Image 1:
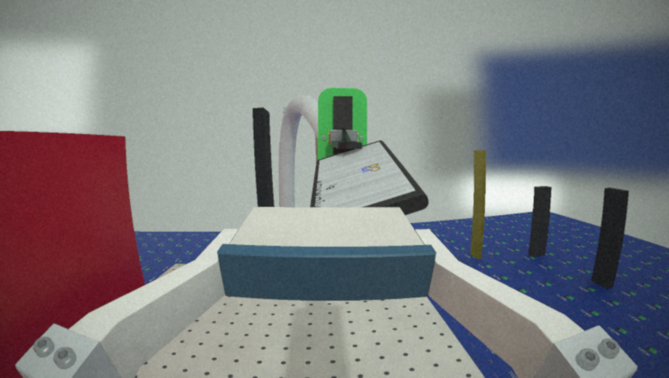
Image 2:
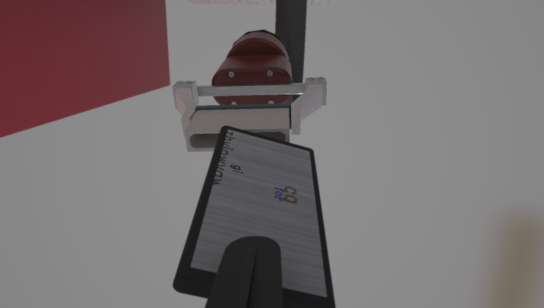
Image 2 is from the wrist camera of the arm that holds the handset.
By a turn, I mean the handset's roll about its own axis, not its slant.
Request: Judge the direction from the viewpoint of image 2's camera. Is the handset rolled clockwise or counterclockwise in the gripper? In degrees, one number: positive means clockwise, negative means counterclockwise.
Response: 19
